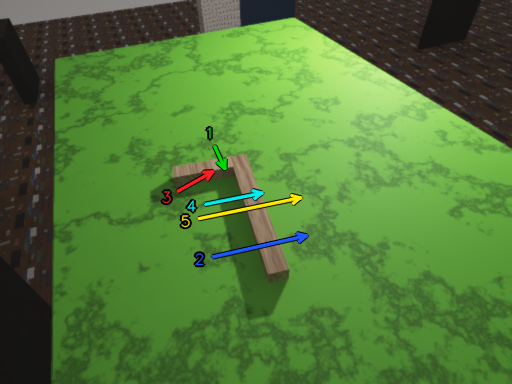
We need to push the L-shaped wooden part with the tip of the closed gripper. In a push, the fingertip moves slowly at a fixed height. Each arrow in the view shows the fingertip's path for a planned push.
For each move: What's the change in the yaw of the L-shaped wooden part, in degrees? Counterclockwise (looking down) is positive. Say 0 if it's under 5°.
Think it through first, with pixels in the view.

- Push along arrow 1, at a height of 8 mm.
Center of mass: (238, 196)
Path: (214, 146) to (224, 168)
Looking along the push, its line passes 1 mm right of the center of mass.
That leaves almost no lever to turn it.
Answer: 0
